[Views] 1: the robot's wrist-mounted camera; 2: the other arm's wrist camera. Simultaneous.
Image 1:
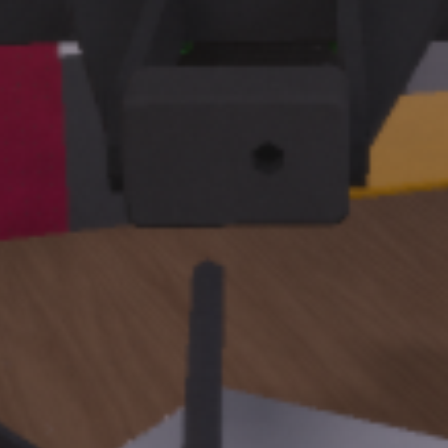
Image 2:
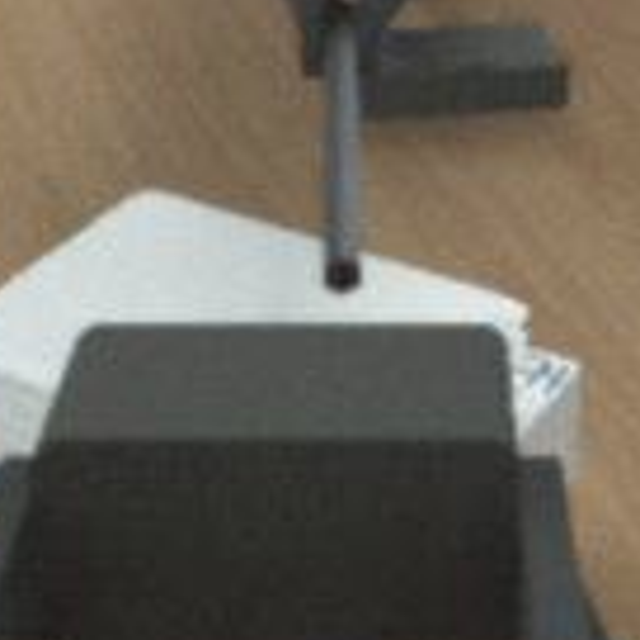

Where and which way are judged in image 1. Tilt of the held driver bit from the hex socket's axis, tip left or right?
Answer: left
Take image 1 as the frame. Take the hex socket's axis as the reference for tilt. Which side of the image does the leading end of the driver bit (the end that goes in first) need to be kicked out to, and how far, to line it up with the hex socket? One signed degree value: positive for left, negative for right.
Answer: -3°
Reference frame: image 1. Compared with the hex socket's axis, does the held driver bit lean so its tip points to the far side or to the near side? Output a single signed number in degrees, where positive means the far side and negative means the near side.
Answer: -1
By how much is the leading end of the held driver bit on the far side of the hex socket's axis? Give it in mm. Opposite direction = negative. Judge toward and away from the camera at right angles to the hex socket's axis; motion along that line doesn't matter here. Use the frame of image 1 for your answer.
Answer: +5
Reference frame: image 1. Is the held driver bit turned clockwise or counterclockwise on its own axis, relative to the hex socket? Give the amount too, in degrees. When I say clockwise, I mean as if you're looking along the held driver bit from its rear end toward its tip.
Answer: 0 degrees
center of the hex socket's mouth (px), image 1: (268,158)
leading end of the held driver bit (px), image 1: (208,274)
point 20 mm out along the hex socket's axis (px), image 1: (264,209)
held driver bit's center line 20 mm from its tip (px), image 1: (205,349)
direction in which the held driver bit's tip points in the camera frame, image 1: [-0.09, -0.33, 0.94]
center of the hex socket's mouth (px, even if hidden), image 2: (234,422)
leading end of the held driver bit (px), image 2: (341,277)
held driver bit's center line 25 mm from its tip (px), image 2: (341,169)
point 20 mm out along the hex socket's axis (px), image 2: (258,293)
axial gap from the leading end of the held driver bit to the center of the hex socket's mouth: 31 mm
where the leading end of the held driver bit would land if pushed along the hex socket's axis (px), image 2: (323,471)
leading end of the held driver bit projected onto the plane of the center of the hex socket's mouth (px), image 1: (221,187)
